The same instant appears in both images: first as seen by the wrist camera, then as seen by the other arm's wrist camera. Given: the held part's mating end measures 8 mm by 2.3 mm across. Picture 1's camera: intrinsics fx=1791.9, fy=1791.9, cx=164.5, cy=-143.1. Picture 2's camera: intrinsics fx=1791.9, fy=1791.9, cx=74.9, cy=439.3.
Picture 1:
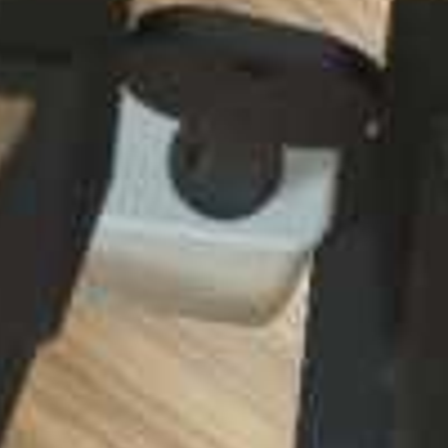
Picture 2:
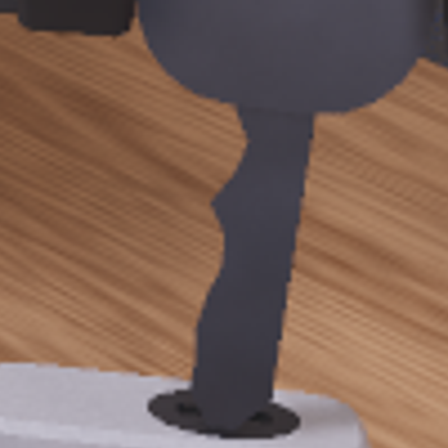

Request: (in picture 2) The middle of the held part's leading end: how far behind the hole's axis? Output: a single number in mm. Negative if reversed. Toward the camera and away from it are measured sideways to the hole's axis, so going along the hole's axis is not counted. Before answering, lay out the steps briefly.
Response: Picture 2: tip at (221, 425), hole at (223, 413)
Picture 1: tip at (219, 197), hole at (225, 162)
Let g be the gap along the axis, d the offset away from picture 2's camera, and s the offset to the right in picture 2
s ≈ -0.1 mm
In picture 2 it looks -1.0 mm out along the axis: 0.95 g + 0.3 d = -1.0
In picture 1 it looks -4.2 mm out along the axis: 0.21 g + 0.98 d + 0.03 s = -4.2
Solving: g = 0.3 mm, d = -4.4 mm
So: -4.4

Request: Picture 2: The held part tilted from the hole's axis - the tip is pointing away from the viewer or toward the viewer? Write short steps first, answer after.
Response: If it were straight, the held part would be seen about 72° from end-on
It's seen about 78° from end-on
Its rear end leans 78 - 72 = 6° away from the viewer, so its tip points toward the viewer
So: toward

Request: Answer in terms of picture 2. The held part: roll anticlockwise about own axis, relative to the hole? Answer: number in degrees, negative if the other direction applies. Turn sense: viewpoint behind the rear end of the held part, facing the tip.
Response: -5
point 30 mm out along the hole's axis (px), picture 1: (236, 101)
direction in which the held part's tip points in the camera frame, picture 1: [-0.05, 0.45, 0.89]
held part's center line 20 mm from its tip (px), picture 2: (255, 198)
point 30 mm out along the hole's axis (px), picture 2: (264, 78)
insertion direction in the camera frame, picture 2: [-0.09, 0.94, 0.32]
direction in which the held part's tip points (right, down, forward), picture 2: [-0.13, 0.97, 0.23]
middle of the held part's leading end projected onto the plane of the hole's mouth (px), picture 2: (221, 428)
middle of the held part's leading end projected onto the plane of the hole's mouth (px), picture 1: (219, 198)

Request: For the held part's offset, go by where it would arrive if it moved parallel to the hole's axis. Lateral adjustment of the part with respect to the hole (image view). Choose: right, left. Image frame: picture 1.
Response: Right

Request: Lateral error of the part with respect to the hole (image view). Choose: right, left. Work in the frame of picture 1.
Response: Left
